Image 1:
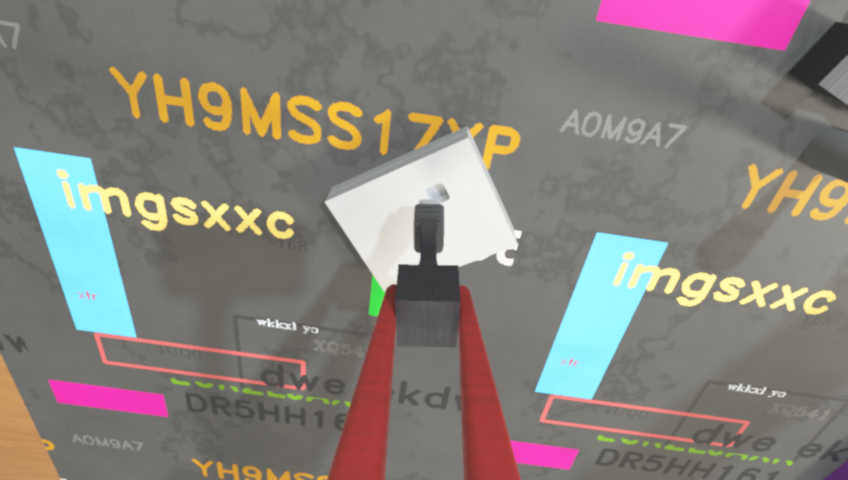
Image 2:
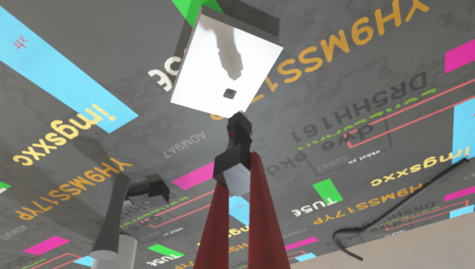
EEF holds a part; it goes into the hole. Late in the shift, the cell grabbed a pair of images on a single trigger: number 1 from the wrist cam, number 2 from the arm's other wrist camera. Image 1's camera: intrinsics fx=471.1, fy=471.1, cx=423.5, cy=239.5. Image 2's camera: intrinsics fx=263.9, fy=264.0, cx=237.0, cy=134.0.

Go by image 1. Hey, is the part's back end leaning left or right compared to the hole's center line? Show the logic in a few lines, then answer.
Leading end at [429, 206]
50 mm back along its center line: [427, 316]
If it were straight, that would be at [421, 295]
The difference has a component of 7.4 px right
At about 3.74 px/mm, that's 7.4 / 3.74 = 2.0 mm
Its back end leans asin(2.0 / 50) = 2° that way, so its leading end points left
=> Right

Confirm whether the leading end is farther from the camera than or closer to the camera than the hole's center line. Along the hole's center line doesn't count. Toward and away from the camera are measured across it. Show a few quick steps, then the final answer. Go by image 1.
Image 1: leading end at [429, 206], hole at [437, 194]
Image 2: leading end at [240, 115], hole at [229, 93]
Let g be the gap along the axis, d the offset away from image 1's camera, and s the offset to the right in image 1
s ≈ -2.6 mm
In image 1 it looks 4.4 mm out along the axis: 0.44 g + 0.9 d + 0.01 s = 4.4
In image 2 it looks 13.7 mm out along the axis: 0.61 g - 0.68 d + 0.41 s = 13.7
Solving: g = 19.2 mm, d = -4.5 mm
=> Closer

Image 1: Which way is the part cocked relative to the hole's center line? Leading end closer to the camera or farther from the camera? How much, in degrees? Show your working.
Leading end at [429, 206]
50 mm back along its center line: [427, 316]
If it were straight, that would be at [421, 295]
The difference has a component of 21.7 px farther from the camera
At about 2.9 px/mm, that's 21.7 / 2.9 = 7.5 mm
Its back end leans asin(7.5 / 50) = 9° that way, so its leading end points closer to the camera
=> Closer, 9°

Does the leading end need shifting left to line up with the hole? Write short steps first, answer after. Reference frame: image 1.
Leading end at [429, 206], hole at [437, 194]
Gap along the axis ≈ 19.1 mm
Pushed straight in, it lands at [431, 183]
Its miss has a component of 6.8 px left
Scale that way ≈ 2.57 px/mm
Offset = 6.8 / 2.57 = 2.6 mm
=> No

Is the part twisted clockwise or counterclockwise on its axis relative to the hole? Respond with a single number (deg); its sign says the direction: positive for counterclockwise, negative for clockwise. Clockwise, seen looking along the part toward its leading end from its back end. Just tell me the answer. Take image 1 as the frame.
-27

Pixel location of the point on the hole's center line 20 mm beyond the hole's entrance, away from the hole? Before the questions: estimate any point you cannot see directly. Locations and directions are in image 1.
[435, 219]

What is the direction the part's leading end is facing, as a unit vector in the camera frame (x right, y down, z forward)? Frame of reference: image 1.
[0.02, -0.65, 0.76]

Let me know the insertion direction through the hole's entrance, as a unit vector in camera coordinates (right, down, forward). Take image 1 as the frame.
[0.05, -0.53, 0.85]

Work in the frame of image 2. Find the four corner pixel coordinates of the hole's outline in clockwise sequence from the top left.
[226, 87], [237, 91], [232, 100], [222, 96]

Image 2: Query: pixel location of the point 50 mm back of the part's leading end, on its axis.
[238, 176]

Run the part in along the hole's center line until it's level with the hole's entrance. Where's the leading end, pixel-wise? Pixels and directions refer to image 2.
[237, 96]

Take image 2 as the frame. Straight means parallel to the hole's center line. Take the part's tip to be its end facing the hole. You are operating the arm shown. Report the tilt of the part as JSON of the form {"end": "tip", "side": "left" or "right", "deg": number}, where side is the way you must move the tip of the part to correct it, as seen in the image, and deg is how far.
{"end": "tip", "side": "left", "deg": 6}

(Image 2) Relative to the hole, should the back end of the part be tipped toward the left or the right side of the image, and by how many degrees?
Toward the right side, 6 degrees
